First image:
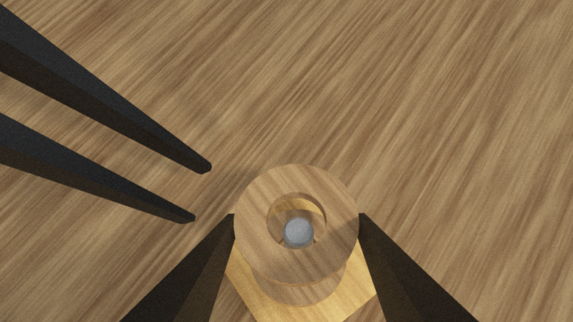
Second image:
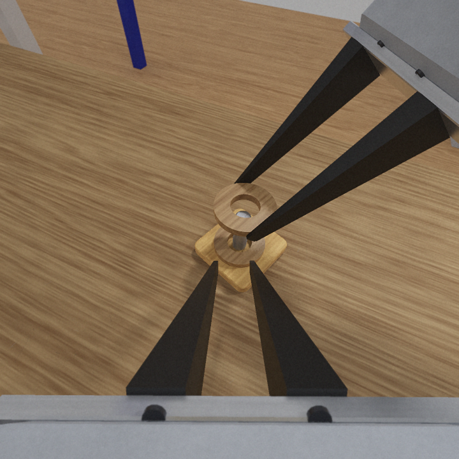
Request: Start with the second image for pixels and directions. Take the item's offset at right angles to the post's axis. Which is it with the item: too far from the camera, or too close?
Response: Too close to the camera, 0.9 mm.
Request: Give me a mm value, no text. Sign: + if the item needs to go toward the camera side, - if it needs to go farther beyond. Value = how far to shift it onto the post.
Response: -0.9
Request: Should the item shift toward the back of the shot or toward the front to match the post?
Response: Toward the back
